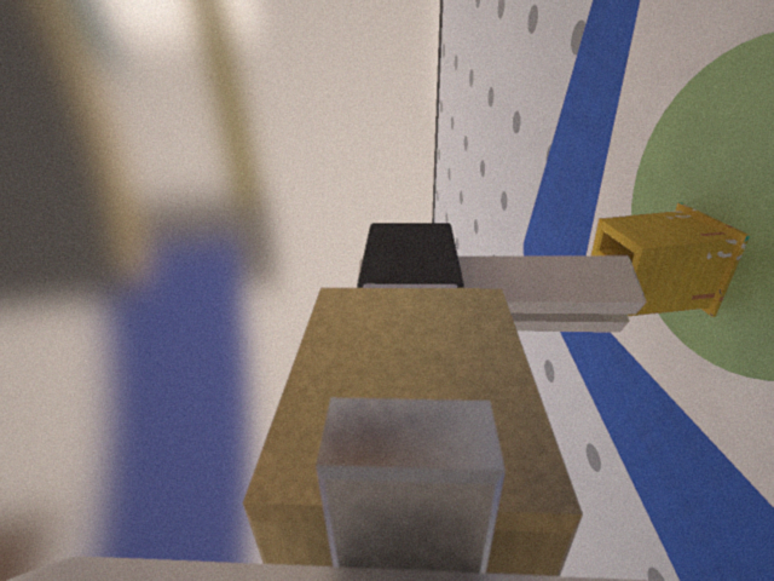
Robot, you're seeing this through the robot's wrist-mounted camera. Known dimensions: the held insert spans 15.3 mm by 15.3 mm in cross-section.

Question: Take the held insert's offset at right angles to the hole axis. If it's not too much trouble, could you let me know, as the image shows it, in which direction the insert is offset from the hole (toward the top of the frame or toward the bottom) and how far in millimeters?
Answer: Toward the bottom of the frame, 8.9 mm
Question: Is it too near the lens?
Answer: Yes
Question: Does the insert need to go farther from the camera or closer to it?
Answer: Farther from the camera, by 13.9 mm.
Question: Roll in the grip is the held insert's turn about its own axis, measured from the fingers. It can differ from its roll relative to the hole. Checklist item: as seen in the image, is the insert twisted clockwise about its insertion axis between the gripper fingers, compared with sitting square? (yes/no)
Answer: Yes
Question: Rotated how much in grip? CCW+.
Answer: -24.1°
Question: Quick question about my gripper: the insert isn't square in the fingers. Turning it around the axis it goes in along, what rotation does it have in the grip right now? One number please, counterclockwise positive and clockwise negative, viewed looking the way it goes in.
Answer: -24.1°
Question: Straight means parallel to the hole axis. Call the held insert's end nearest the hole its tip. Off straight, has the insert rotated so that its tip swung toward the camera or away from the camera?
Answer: Toward the camera
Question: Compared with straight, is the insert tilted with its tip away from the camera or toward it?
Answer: It's tilted with its tip toward the camera.
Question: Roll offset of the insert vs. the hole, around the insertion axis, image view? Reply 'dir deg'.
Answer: cw 24.1
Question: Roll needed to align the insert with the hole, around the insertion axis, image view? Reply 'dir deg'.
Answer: ccw 24.1
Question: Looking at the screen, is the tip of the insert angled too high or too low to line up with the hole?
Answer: Too low
